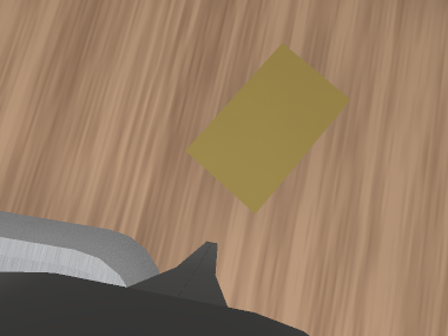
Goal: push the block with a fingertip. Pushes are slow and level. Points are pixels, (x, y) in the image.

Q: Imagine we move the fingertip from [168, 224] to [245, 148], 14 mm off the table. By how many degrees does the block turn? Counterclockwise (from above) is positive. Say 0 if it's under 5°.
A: 0
